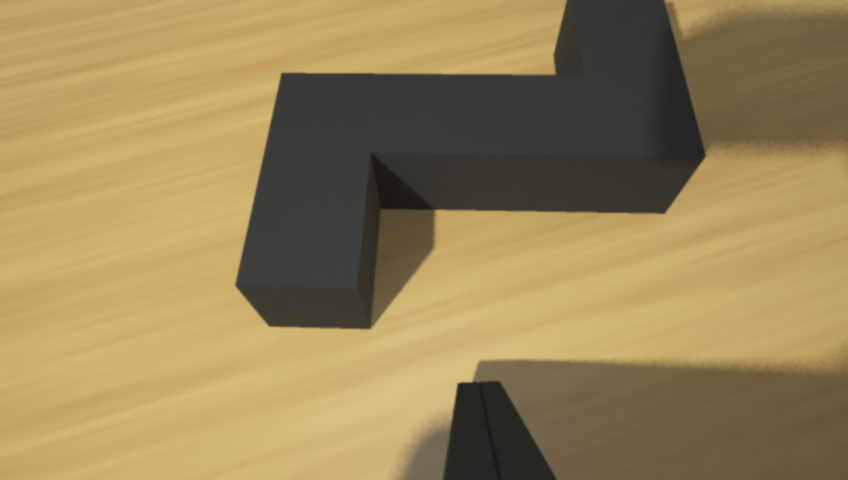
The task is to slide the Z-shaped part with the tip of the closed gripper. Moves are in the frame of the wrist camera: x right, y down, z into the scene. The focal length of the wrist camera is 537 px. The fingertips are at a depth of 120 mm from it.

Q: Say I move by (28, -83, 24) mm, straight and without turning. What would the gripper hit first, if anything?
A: The Z-shaped part

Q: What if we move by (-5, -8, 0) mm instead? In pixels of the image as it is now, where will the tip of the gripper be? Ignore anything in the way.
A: (457, 361)

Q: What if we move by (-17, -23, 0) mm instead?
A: (403, 294)
